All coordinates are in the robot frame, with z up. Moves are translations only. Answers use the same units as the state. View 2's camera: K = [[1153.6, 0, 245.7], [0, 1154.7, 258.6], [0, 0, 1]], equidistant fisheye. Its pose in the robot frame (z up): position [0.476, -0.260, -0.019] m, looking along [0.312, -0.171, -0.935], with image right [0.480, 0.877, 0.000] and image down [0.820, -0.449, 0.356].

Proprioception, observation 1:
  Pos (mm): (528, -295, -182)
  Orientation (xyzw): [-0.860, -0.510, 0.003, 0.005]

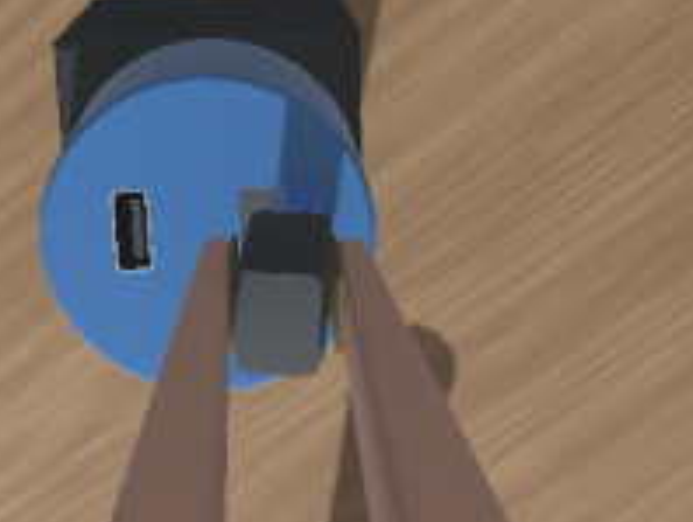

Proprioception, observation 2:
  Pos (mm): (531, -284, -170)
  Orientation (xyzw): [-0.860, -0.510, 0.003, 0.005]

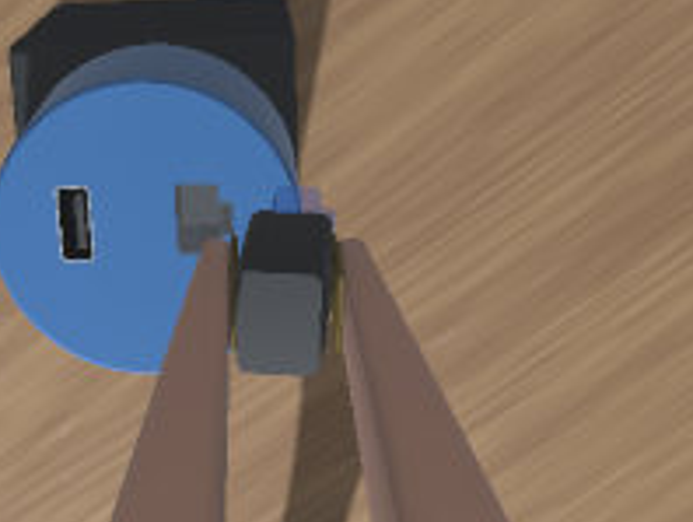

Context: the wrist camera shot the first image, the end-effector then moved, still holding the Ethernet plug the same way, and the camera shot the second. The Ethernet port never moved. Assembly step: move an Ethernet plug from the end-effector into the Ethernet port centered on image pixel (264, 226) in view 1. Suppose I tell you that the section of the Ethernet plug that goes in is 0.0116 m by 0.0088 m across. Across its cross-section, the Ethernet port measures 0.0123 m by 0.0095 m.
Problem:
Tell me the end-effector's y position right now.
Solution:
-284
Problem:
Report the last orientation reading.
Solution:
[-0.860, -0.510, 0.003, 0.005]
